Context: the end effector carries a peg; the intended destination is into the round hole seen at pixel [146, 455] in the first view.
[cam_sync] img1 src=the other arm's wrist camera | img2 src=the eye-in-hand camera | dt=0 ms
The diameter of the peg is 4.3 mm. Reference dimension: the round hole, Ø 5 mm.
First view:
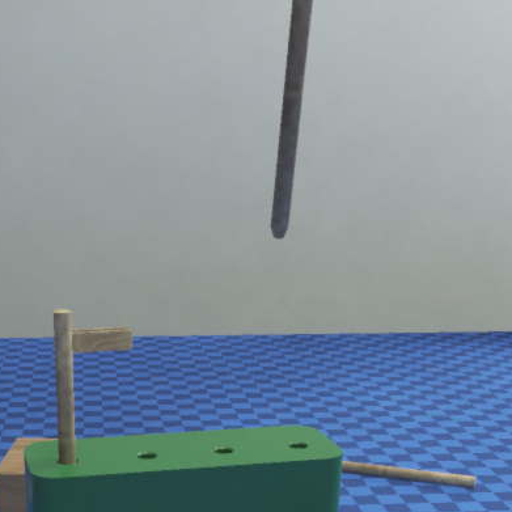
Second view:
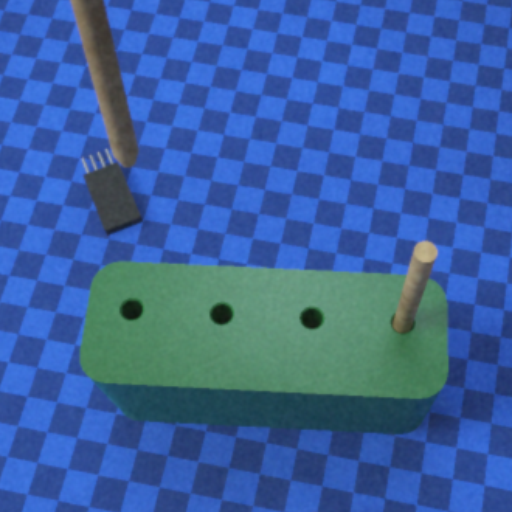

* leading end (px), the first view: (278, 237)
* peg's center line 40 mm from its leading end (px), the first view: (296, 57)
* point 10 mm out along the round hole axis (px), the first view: (146, 418)
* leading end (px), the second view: (128, 161)
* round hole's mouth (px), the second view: (312, 318)
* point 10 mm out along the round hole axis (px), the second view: (312, 302)
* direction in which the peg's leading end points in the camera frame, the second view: [-0.02, 0.54, 0.84]
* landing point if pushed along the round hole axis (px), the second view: (179, 287)
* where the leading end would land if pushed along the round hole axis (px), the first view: (268, 454)
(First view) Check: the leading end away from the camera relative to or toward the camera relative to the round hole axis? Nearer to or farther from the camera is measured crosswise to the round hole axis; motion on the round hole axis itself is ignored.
away
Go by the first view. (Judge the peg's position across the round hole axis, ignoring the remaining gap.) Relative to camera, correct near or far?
Near
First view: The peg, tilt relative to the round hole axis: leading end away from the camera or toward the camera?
away
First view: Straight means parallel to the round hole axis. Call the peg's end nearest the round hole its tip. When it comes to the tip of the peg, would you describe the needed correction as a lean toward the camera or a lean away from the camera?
Toward
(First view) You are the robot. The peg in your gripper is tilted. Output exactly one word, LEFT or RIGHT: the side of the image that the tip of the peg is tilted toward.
LEFT
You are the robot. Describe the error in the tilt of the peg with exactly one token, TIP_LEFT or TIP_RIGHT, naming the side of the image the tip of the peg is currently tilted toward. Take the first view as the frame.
TIP_LEFT
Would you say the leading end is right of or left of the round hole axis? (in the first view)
right
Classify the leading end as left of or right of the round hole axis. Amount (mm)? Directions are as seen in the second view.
left, 28.6 mm
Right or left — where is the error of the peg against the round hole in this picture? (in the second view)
Left
